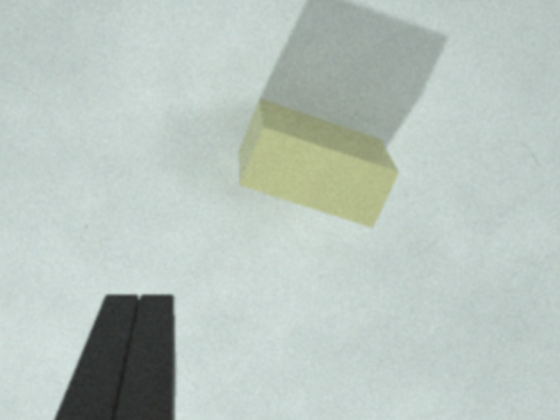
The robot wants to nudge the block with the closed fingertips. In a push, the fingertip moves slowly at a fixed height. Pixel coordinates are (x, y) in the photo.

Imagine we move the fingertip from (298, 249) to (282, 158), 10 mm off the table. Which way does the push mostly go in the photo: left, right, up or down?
up

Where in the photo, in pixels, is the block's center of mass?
(314, 161)

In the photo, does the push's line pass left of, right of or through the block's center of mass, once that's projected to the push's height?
Left of it

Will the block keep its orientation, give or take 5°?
No
